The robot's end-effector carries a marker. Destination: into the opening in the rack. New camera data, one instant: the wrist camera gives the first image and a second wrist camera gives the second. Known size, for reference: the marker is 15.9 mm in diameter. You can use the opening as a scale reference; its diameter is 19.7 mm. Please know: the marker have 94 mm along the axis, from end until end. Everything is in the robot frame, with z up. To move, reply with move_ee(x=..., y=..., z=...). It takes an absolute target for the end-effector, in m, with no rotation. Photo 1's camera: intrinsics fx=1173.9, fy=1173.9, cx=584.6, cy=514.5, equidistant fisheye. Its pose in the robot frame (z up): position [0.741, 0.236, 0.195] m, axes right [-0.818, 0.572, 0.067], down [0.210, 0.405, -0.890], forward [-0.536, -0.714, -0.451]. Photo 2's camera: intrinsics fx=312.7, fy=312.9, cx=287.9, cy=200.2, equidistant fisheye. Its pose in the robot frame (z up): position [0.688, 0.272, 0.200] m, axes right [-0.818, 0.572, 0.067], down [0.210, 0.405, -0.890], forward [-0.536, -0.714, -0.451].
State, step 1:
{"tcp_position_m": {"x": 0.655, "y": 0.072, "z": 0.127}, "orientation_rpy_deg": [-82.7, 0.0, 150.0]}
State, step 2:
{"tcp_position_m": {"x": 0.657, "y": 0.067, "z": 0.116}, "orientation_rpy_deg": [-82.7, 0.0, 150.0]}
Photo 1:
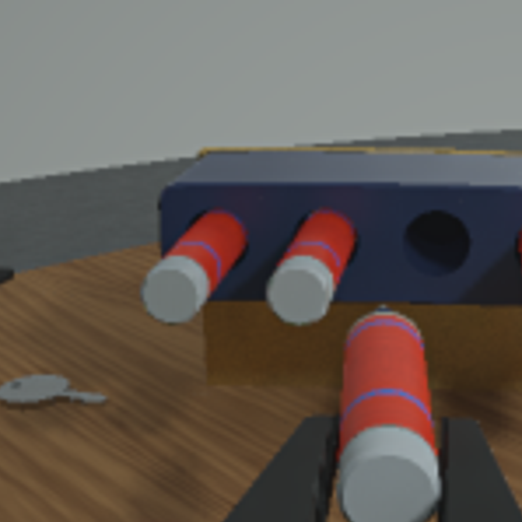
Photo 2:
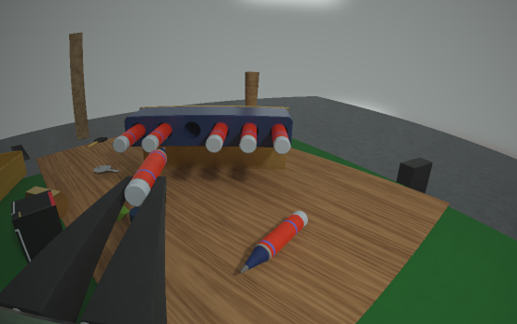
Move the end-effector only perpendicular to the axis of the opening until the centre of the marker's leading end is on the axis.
move_ee(x=0.649, y=0.072, z=0.112)
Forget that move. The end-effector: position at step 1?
{"x": 0.655, "y": 0.072, "z": 0.127}
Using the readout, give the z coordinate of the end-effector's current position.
0.116 m
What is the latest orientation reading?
[-82.7, 0.0, 150.0]
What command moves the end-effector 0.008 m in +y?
move_ee(x=0.657, y=0.075, z=0.116)
